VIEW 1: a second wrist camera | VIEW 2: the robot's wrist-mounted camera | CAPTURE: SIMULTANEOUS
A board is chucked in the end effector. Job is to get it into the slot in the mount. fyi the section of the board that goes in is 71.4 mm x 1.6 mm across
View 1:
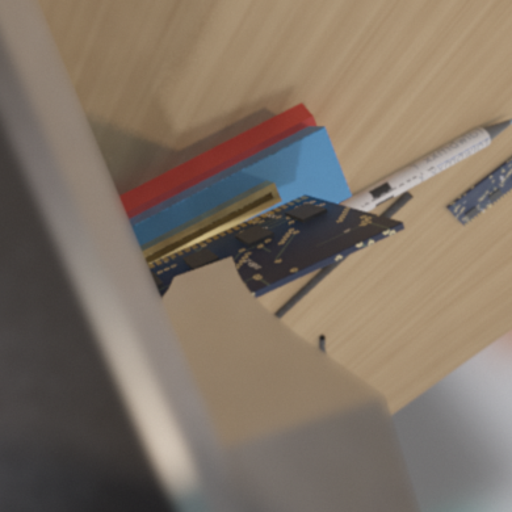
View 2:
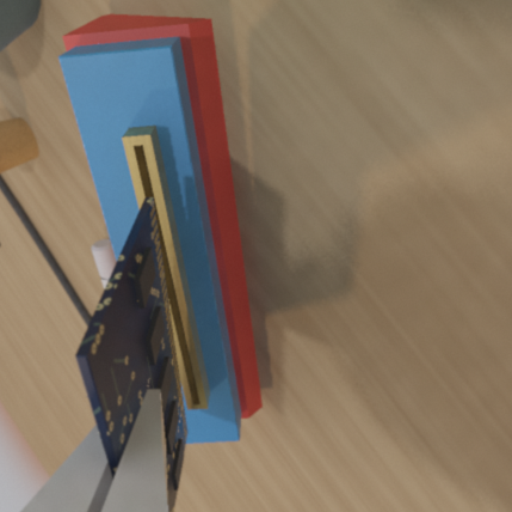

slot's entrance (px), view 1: x=153, y=257
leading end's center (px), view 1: x=184, y=251
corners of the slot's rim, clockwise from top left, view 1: x=33, y=315, x=267, y=193, x=270, y=200, x=37, y=322
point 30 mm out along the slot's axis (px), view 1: x=174, y=289
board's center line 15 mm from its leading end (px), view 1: x=201, y=265
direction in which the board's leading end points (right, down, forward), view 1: [-0.24, -0.22, 0.95]
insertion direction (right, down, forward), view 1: [-0.18, -0.22, 0.96]
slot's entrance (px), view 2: x=172, y=295
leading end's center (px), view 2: x=170, y=334
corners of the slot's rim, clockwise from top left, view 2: x=134, y=151, x=144, y=150, x=199, y=401, x=192, y=402
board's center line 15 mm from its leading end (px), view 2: x=157, y=383
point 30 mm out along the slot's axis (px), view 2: x=146, y=390
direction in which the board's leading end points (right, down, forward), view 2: [0.03, -0.59, 0.81]
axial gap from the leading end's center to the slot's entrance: 5 mm
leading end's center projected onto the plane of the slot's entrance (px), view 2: x=173, y=321
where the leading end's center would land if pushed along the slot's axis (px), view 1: x=181, y=247
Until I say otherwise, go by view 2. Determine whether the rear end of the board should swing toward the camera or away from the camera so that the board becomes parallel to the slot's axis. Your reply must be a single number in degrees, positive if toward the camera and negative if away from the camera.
4
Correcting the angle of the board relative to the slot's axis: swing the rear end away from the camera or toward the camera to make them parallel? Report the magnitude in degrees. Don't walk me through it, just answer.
toward, 4°
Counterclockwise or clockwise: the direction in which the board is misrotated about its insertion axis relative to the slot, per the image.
clockwise
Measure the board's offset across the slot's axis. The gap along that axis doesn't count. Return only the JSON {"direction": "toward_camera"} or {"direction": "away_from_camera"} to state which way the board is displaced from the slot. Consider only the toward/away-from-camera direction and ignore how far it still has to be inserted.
{"direction": "away_from_camera"}
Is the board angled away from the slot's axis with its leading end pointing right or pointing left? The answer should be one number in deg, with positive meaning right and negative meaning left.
0
